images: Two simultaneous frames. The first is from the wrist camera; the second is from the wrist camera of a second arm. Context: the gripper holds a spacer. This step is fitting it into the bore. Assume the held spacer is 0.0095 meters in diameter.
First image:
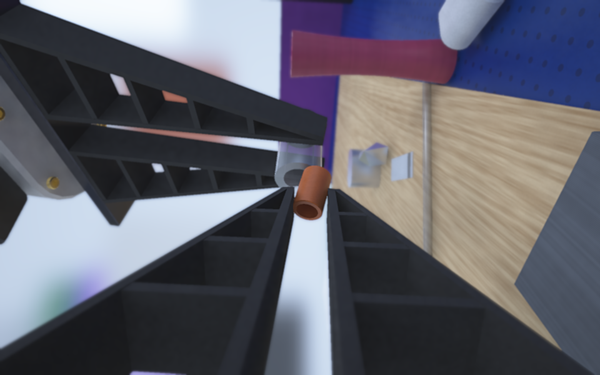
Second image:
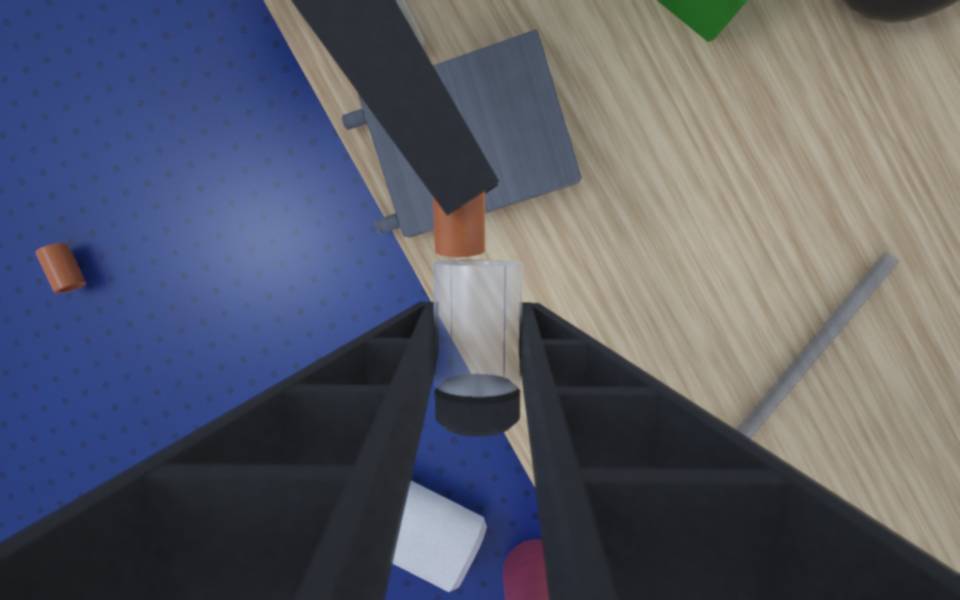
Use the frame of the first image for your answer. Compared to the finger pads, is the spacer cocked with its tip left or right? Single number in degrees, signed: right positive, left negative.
11

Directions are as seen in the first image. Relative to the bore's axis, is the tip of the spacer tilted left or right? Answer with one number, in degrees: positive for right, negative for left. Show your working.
Tip at (317, 176)
10 mm back along its center line: (310, 199)
If it were straight, that would be at (316, 200)
The difference has a component of 6.3 px left
At about 3.28 px/mm, that's 6.3 / 3.28 = 1.9 mm
Its rear end leans asin(1.9 / 10) = 11° that way, so its tip points right
Final answer: 11

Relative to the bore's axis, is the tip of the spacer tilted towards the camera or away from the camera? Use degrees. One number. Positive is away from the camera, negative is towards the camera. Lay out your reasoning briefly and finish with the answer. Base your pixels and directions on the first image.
Tip at (317, 176)
10 mm back along its center line: (310, 199)
If it were straight, that would be at (316, 200)
The difference has a component of 0.2 px towards the camera
At about 2.06 px/mm, that's 0.2 / 2.06 = 0.1 mm
Its rear end leans asin(0.1 / 10) = 1° that way, so its tip points away from the camera
Final answer: 1

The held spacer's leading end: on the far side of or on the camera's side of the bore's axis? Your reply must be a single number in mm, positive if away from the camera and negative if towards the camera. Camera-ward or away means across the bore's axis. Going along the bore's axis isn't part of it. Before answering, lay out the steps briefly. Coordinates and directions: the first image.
The first image: tip at (317, 176), bore at (298, 179)
The second image: tip at (460, 250), bore at (478, 262)
Let g be the gap along the axis, d the offset away from the first image's camera, and s the offset to the right in the first image
s ≈ 6.3 mm
In the first image it looks -1.4 mm out along the axis: 0.74 g + 0.67 d - 0.02 s = -1.4
In the second image it looks -3.4 mm across the axis (right is positive): 1.0 d + 0.05 s = -3.4
Solving: g = 1.6 mm, d = -3.7 mm
Final answer: -3.7

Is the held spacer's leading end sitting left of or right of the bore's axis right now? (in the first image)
right

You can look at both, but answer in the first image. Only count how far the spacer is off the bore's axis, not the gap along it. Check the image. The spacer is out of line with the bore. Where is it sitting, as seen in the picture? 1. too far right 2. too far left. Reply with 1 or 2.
1
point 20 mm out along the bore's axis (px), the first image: (294, 228)
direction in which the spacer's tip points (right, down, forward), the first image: [0.24, -0.73, 0.64]
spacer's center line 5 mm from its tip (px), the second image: (459, 224)
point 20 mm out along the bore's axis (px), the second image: (478, 146)
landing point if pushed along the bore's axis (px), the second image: (460, 259)
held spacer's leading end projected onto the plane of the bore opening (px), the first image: (317, 172)
